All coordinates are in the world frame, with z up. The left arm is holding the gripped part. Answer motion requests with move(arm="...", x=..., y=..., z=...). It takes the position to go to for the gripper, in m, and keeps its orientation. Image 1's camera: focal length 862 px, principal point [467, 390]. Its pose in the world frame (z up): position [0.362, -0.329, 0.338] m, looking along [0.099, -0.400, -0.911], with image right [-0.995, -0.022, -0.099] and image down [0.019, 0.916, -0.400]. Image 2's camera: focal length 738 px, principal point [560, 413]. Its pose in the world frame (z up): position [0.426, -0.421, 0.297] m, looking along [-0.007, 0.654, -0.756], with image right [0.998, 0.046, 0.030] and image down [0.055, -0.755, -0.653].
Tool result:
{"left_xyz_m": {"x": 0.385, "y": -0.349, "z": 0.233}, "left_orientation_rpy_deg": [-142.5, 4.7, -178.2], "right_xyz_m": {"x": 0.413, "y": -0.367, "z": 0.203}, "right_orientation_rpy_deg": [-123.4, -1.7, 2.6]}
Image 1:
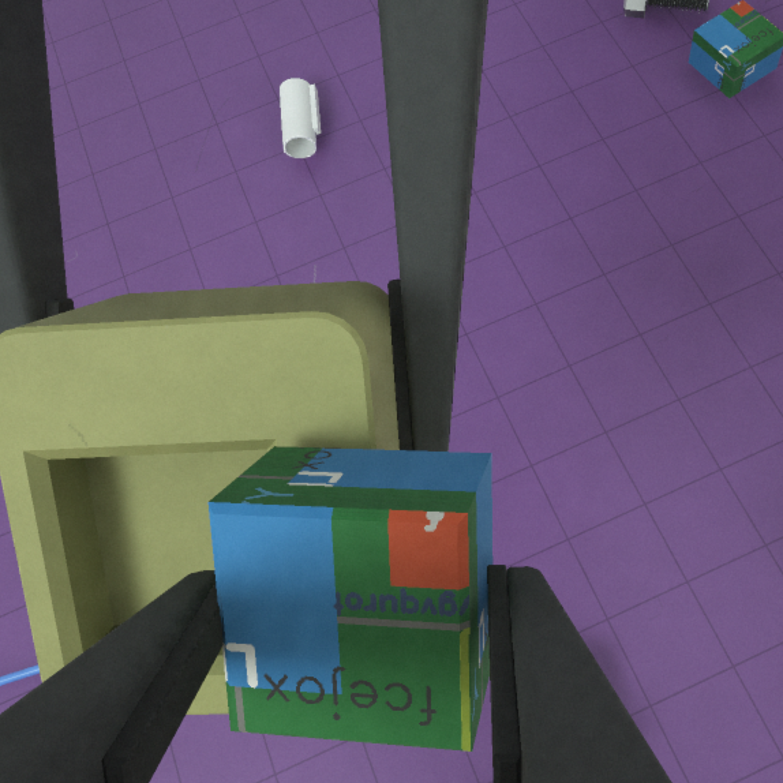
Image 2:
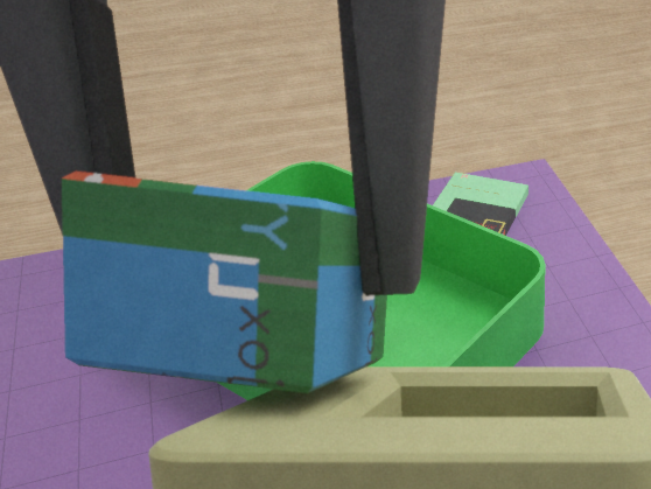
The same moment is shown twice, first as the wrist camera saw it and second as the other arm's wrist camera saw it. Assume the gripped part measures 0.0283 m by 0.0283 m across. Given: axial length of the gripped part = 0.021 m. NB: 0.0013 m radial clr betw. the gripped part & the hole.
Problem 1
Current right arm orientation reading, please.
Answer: [-123.4, -1.7, 2.6]
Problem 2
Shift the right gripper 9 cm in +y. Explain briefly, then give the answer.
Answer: Now at {"x": 0.413, "y": -0.367, "z": 0.203}
Move by {"x": 0.000, "y": 0.090, "z": 0.000}
x: 0.413 + 0.000 = 0.413
y: -0.367 + 0.090 = -0.277
z: 0.203 + 0.000 = 0.203
Answer: move(arm="right", x=0.413, y=-0.277, z=0.203)
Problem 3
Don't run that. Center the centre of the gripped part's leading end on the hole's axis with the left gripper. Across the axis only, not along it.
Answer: move(arm="left", x=0.416, y=-0.345, z=0.232)
